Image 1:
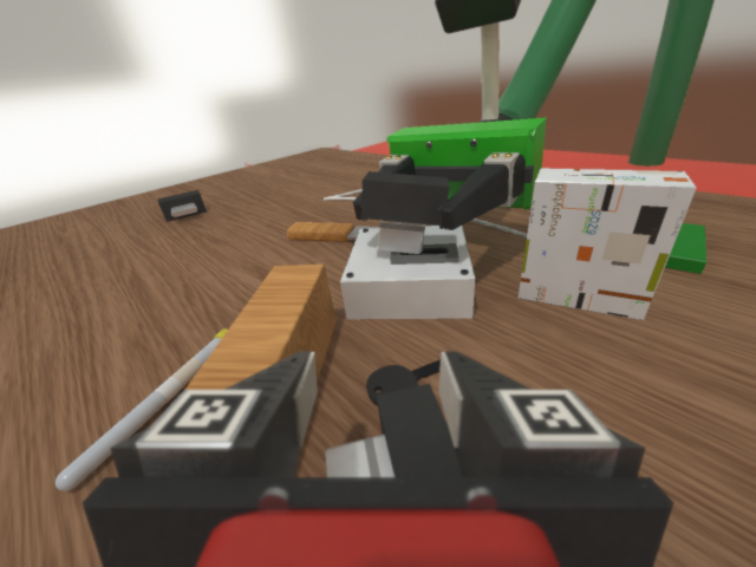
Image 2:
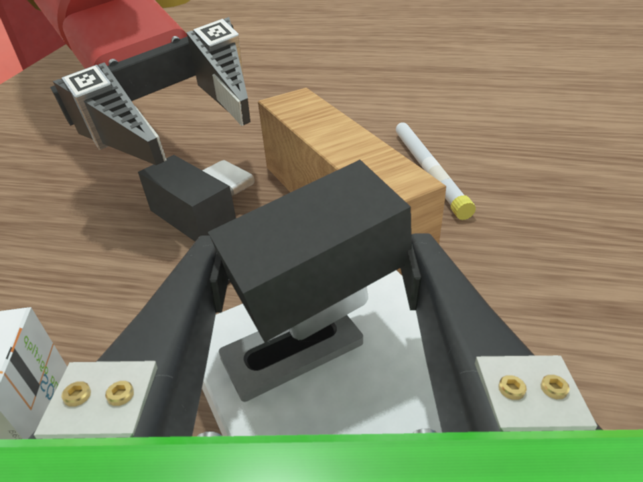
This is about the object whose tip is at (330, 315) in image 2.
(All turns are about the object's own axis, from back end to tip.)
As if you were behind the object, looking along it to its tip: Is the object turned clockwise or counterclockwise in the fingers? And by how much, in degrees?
28° counterclockwise
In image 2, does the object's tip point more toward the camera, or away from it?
away
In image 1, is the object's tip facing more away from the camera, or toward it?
away
